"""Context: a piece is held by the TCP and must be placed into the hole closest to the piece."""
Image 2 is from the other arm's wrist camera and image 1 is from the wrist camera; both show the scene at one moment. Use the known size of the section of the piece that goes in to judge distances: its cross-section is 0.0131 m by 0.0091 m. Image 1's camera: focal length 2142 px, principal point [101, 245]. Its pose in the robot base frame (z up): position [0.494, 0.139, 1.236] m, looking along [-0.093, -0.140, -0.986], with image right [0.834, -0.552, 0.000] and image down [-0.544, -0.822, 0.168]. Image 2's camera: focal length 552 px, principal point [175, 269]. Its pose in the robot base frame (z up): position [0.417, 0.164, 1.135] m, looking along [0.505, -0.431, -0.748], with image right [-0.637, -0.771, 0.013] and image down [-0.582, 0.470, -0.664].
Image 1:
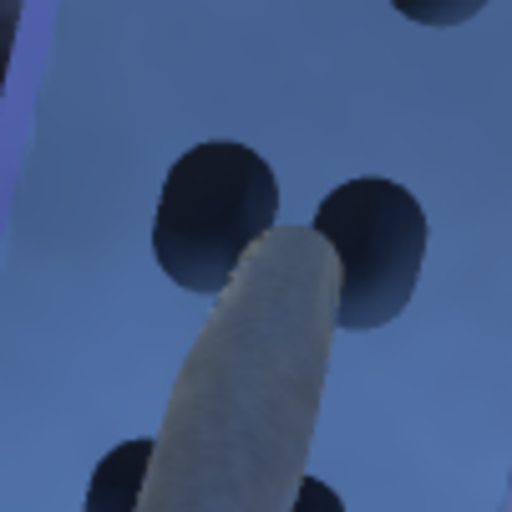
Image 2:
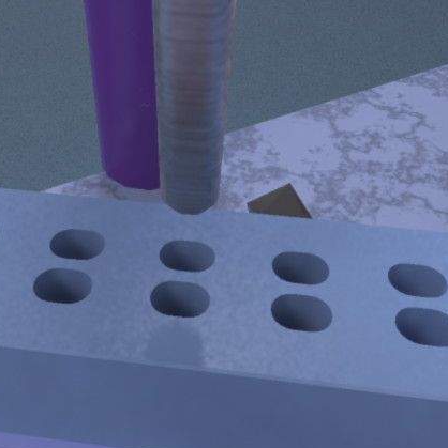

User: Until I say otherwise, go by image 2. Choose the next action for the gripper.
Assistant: Tilt the piece's rear end 8° to the far side, pivoting on its leading end. Shift the piece 1 mm left and 5 mm to the near side. Then guide it straight in.
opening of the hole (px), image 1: [215, 217]
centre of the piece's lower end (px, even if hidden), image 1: [287, 291]
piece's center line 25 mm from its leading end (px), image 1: [269, 341]
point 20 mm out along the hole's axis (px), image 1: [226, 251]
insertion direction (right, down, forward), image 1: [0.00, -0.17, 0.99]
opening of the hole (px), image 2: [180, 298]
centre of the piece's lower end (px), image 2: [189, 205]
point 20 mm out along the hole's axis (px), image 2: [181, 245]
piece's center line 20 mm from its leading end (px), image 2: [190, 140]
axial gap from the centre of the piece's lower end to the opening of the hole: 28 mm
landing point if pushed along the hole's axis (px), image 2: [186, 283]
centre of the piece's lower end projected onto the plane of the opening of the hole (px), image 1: [263, 238]
